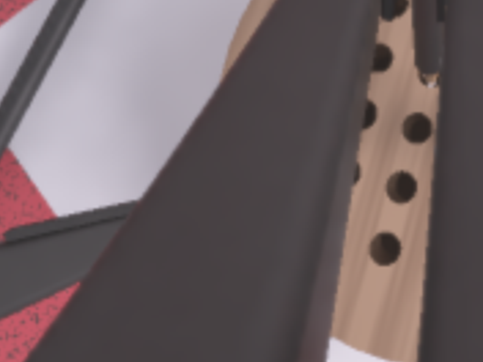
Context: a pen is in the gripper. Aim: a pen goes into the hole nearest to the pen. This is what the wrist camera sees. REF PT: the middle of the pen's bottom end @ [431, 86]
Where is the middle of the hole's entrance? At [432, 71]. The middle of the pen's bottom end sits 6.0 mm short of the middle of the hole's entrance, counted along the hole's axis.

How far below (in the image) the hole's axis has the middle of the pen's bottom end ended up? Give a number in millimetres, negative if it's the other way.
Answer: 4.9
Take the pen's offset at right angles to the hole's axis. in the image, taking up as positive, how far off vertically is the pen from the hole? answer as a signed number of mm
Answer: -4.9 mm
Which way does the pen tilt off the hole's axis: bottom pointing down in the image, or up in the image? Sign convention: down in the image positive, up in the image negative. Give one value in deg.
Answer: 21
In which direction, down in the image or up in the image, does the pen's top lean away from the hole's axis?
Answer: Up
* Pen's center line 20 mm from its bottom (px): [429, 54]
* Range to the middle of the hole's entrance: 29.2 cm
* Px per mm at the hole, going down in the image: 3.4
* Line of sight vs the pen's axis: 26°
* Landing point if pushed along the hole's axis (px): [431, 88]
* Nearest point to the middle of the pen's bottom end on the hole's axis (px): [431, 69]
